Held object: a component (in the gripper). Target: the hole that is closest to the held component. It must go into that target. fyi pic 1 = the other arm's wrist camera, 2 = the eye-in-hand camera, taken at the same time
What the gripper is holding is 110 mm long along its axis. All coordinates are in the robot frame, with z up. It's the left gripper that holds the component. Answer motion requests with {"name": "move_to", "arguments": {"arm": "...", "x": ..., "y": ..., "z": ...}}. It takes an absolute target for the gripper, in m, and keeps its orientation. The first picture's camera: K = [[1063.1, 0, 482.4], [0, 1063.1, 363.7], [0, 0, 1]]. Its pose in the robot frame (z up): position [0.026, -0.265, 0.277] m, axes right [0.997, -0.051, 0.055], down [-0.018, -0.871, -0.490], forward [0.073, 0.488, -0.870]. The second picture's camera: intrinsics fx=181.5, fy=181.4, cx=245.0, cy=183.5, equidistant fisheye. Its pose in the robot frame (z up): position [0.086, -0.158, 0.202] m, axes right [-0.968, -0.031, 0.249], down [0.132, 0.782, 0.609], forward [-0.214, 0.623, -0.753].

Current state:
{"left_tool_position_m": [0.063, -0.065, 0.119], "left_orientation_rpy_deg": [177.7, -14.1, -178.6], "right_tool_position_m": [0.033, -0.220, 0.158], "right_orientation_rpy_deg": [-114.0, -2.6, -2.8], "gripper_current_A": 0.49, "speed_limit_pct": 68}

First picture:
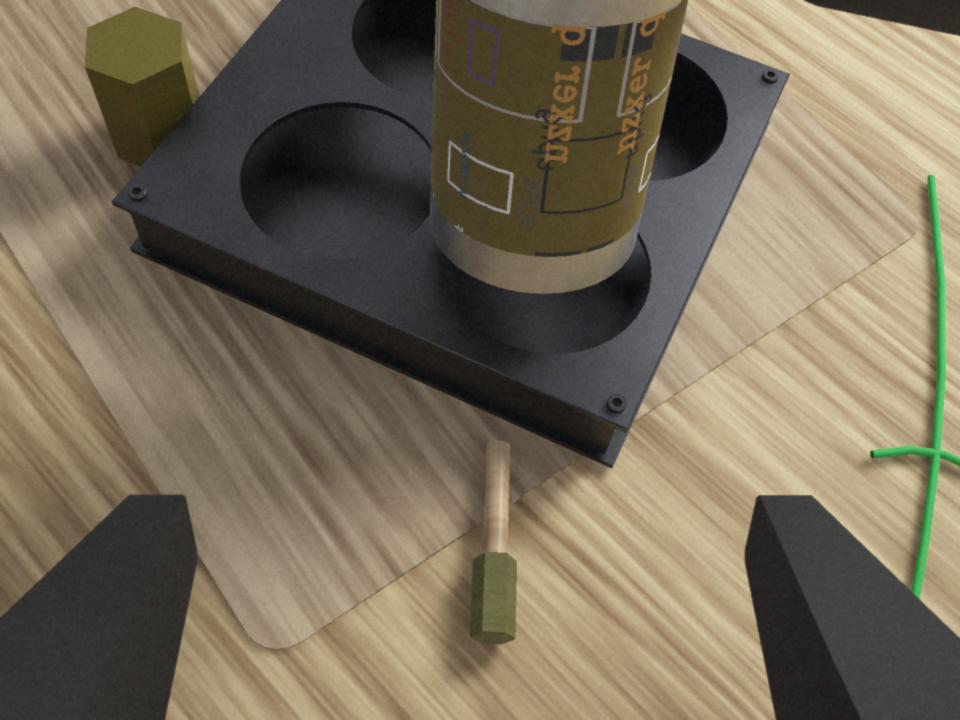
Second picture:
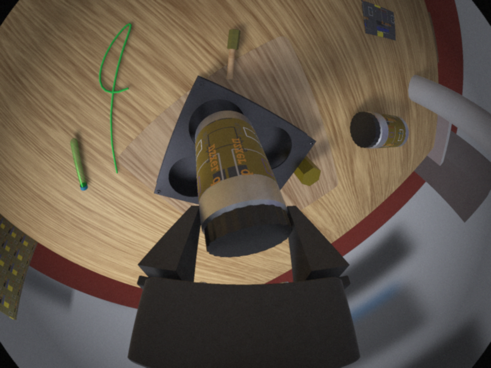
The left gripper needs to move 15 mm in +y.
{"name": "move_to", "arguments": {"arm": "left", "x": 0.063, "y": -0.050, "z": 0.119}}
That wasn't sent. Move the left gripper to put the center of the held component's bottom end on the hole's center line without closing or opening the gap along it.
{"name": "move_to", "arguments": {"arm": "left", "x": 0.068, "y": -0.070, "z": 0.119}}
